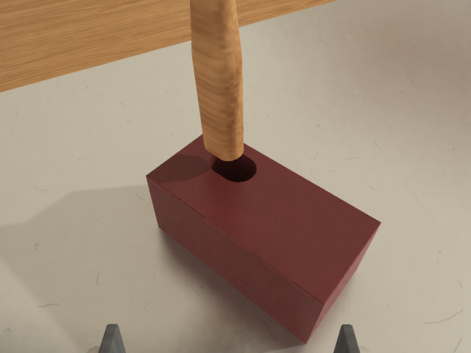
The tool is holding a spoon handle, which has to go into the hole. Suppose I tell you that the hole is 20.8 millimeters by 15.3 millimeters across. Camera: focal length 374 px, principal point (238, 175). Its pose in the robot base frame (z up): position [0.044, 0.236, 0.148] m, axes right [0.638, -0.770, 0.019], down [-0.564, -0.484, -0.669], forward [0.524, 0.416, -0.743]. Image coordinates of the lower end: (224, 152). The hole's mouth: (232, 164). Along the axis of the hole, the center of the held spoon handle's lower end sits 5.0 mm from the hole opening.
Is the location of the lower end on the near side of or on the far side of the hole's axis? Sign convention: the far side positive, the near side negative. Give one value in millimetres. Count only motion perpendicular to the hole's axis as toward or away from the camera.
+2
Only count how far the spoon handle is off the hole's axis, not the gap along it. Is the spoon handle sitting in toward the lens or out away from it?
out
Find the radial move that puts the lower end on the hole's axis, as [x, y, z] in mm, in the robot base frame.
[0.8, -3.9, 0.0]
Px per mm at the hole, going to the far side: 1.8
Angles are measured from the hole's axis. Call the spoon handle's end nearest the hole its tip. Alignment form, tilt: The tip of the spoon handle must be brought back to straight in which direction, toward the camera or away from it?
The tip must be brought back 5° toward the camera.
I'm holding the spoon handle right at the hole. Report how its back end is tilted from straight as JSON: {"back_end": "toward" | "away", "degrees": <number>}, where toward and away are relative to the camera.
{"back_end": "toward", "degrees": 5}
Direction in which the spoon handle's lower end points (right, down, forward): [0.02, 0.60, 0.80]
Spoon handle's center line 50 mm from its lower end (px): (215, 43)
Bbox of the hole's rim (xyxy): [209, 149, 256, 182]
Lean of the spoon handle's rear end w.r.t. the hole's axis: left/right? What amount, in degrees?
Left, 2°
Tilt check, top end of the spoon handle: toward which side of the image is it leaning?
Left
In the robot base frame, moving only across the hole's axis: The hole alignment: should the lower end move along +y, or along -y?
-y
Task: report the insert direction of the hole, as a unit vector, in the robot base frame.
[0.00, 0.00, -1.00]
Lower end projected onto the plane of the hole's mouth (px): (224, 161)
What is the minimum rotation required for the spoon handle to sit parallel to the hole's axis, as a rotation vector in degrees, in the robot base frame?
[-1, 5, 0]
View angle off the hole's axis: 44°
